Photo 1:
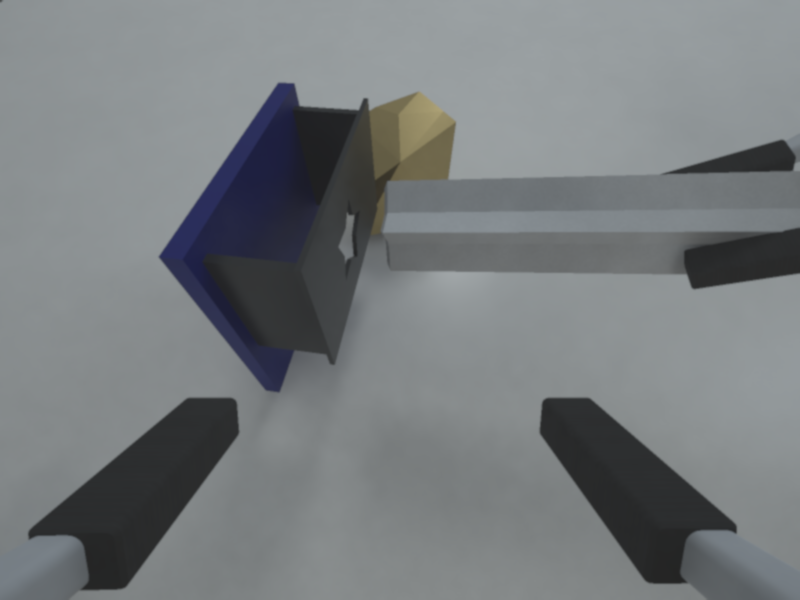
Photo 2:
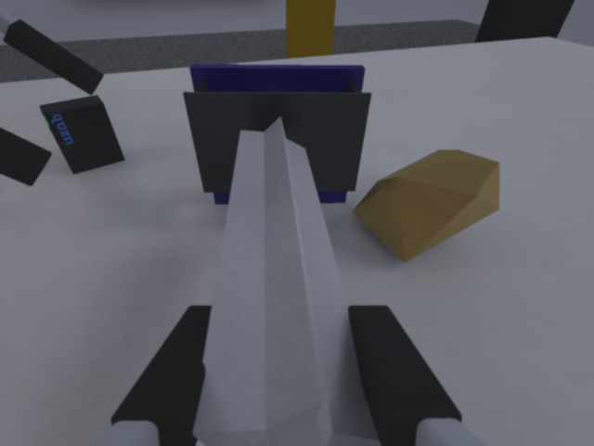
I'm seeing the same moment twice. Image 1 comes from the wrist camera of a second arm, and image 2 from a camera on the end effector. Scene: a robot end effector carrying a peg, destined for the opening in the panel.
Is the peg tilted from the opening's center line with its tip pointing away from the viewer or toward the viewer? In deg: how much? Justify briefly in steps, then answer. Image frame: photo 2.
Tip at (270, 148)
50 mm back along its center line: (273, 210)
If it were straight, that would be at (267, 222)
The difference has a component of 11.7 px toward the viewer
At about 2.38 px/mm, that's 11.7 / 2.38 = 4.9 mm
Its rear end leans asin(4.9 / 50) = 6° that way, so its tip points away from the viewer
So: 6 deg away

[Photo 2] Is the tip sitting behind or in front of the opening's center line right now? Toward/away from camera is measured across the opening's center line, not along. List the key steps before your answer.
Photo 2: tip at (270, 148), opening at (273, 151)
Photo 1: tip at (388, 225), opening at (350, 239)
Let g be the gap along the axis, d the offset away from photo 2's camera, and s the offset to the right in photo 2
s ≈ -1.4 mm
In photo 2 it looks -1.2 mm out along the axis: 0.48 g + 0.88 d + 0.01 s = -1.2
In photo 1 it looks 12.2 mm out along the axis: 0.97 g + 0.17 d + 0.18 s = 12.2
Solving: g = 14.5 mm, d = -9.2 mm
So: In front

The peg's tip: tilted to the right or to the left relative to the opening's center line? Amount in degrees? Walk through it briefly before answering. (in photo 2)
Tip at (270, 148)
50 mm back along its center line: (273, 210)
If it were straight, that would be at (267, 222)
The difference has a component of 5.6 px to the right
At about 3.11 px/mm, that's 5.6 / 3.11 = 1.8 mm
Its rear end leans asin(1.8 / 50) = 2° that way, so its tip points to the left
So: 2 deg left
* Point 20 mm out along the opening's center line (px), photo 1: (405, 244)
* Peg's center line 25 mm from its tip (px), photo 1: (463, 225)
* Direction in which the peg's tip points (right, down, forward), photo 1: [-0.99, -0.02, 0.15]
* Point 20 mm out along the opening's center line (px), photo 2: (273, 173)
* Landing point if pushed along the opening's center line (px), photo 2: (271, 133)
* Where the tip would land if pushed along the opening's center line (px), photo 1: (346, 221)
